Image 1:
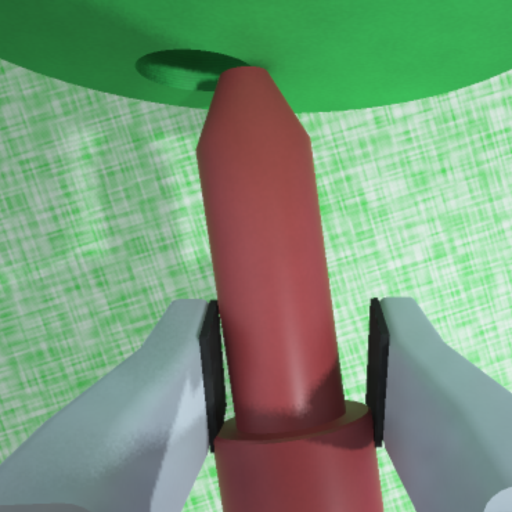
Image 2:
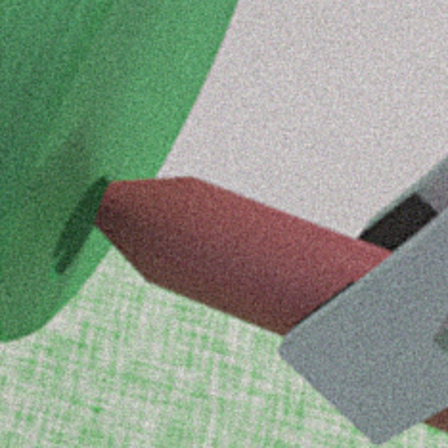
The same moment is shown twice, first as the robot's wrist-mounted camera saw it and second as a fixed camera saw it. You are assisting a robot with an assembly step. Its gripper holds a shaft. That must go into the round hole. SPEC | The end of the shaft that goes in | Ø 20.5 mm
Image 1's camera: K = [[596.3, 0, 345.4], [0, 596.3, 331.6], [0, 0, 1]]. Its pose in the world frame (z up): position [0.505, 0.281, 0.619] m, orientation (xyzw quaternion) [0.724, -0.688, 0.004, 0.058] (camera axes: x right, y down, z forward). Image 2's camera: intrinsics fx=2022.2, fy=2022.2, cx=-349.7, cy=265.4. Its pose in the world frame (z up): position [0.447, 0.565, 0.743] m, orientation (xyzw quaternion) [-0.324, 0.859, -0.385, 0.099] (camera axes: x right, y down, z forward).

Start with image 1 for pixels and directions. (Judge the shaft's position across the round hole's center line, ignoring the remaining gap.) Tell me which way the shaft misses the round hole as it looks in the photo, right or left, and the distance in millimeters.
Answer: Right, 8 millimeters
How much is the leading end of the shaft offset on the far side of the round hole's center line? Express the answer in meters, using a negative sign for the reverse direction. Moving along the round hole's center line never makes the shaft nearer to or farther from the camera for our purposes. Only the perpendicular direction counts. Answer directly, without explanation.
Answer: -0.002
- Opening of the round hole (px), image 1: [197, 72]
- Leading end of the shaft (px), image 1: [244, 75]
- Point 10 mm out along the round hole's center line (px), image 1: [198, 130]
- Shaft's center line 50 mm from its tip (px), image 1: [282, 354]
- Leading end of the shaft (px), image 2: [103, 203]
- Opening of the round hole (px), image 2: [78, 228]
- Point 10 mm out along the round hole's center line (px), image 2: [129, 253]
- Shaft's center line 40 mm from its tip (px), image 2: [321, 289]
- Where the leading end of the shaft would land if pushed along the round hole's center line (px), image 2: [100, 201]
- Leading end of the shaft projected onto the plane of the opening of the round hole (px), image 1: [243, 71]
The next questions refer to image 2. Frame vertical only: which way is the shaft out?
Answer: Toward the top
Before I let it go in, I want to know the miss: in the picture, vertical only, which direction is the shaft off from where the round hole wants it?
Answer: Up
